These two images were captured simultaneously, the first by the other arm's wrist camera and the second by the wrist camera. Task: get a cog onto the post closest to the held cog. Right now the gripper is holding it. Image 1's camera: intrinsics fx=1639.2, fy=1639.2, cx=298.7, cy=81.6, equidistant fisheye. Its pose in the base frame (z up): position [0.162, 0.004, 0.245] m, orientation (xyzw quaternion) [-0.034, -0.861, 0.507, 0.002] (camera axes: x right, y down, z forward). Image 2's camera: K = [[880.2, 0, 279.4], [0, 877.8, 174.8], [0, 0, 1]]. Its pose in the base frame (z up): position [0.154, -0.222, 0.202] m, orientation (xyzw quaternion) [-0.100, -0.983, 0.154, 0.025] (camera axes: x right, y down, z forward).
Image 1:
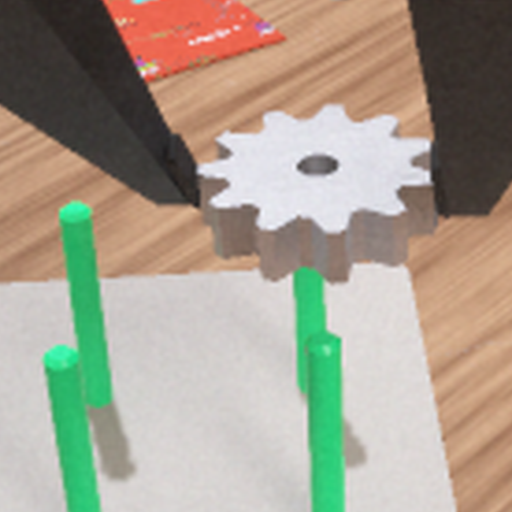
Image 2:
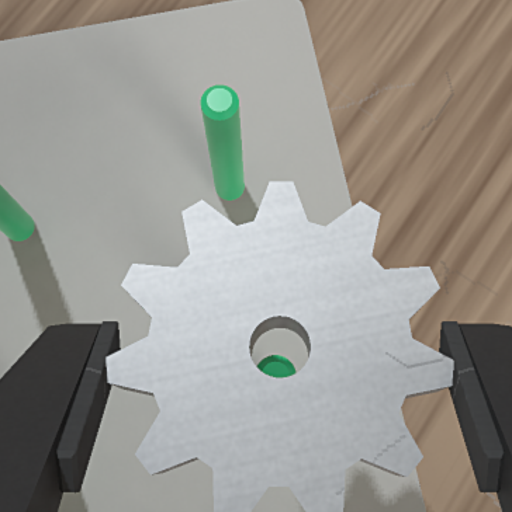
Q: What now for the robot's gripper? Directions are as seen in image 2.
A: It's lined up and straight, so guide it straight on.

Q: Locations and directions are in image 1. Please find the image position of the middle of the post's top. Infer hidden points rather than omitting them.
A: (323, 337)

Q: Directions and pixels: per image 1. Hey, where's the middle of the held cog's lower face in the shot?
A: (320, 215)

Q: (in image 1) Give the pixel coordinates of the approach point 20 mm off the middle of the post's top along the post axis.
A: (320, 249)

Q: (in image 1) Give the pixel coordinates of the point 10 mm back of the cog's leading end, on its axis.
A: (318, 167)

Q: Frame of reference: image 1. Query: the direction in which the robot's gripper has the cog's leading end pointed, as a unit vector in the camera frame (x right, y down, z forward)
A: [0.05, 0.87, 0.48]

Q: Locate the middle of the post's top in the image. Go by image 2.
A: (275, 375)

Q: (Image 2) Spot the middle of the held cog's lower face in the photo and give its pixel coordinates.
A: (280, 356)

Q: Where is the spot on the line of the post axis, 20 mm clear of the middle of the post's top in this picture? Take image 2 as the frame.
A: (277, 362)

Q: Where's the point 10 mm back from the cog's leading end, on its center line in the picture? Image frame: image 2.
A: (280, 346)

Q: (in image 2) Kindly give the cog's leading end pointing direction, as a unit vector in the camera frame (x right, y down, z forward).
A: [0.00, 0.31, 0.95]

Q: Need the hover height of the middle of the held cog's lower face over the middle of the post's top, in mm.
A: 27.0

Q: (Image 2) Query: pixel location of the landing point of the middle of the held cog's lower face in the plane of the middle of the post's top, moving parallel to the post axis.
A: (276, 374)

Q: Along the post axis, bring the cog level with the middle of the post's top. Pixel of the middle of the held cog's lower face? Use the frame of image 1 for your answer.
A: (324, 337)

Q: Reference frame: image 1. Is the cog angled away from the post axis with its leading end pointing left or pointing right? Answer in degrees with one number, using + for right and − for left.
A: 1
